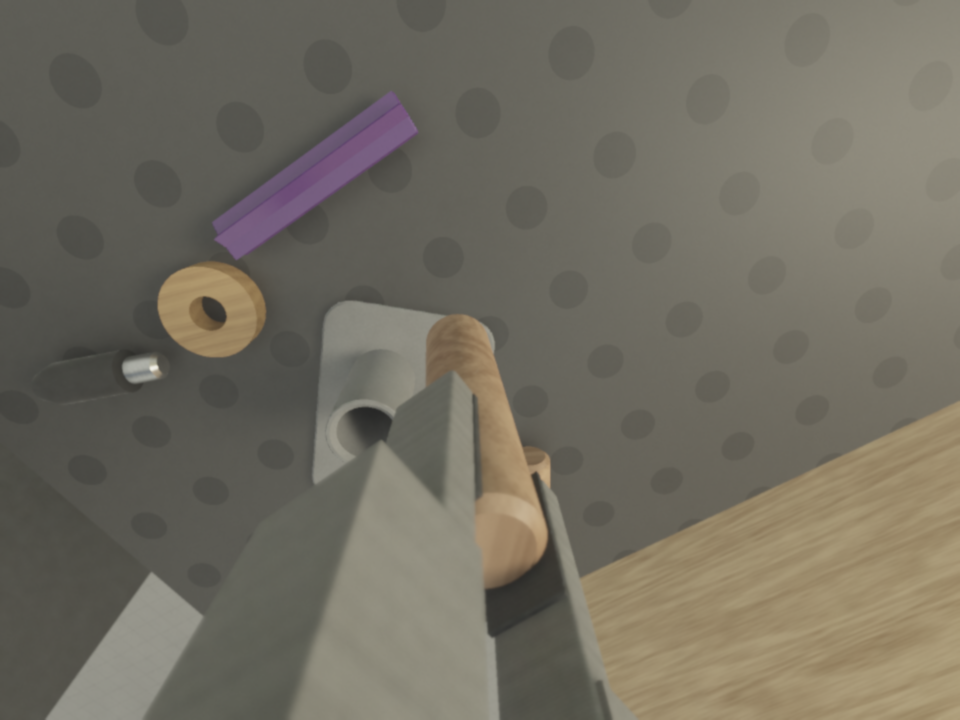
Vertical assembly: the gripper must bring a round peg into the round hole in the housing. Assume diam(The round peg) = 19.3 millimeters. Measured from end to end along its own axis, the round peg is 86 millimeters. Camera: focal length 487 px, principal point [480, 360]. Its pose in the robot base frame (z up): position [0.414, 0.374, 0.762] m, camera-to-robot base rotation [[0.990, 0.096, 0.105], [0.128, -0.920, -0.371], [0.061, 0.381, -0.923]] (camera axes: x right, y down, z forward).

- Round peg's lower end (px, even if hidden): [456, 341]
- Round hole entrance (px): [365, 435]
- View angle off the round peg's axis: 22°
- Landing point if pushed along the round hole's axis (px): [456, 338]
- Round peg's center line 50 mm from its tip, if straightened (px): [461, 421]
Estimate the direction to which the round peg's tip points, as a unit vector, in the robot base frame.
[-0.04, 0.03, -1.00]
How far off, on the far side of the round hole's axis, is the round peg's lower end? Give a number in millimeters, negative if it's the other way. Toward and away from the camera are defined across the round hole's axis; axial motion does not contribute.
-40.2
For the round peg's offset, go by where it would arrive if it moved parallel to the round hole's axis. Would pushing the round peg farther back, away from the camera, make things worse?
No
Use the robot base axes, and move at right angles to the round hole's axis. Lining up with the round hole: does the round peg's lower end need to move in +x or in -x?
-x
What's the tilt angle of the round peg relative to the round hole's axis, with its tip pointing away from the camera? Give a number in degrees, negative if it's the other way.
-1
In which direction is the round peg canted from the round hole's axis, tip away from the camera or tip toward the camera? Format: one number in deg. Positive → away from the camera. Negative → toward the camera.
-1
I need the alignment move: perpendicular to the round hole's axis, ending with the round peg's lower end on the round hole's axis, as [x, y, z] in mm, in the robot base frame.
[-26.9, -38.4, 0.0]
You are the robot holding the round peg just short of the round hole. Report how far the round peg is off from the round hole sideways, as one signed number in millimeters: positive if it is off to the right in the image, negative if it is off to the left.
+24.1 mm
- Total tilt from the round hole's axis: 3°
